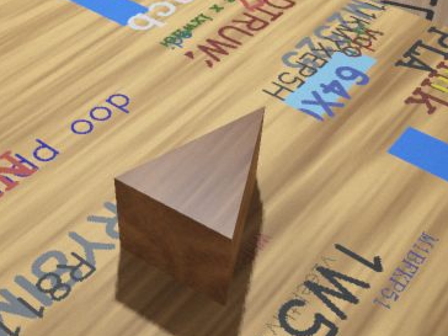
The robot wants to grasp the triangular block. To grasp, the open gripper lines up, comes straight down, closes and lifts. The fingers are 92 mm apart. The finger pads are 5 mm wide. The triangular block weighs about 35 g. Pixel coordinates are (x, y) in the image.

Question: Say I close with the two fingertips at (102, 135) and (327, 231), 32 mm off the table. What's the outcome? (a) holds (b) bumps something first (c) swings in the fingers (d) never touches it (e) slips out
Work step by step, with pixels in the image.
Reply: Way in: clear.
The fingers overlap it by 7 mm from their tips.
Width at the pads: 31 mm
Once gripped, the pads press on it about 20° from head-on.
Weight: about 35 g
Center of mass: (203, 206), 2 mm horizontally from the middle of where it's gripped
The pads can hold that.
Answer: a
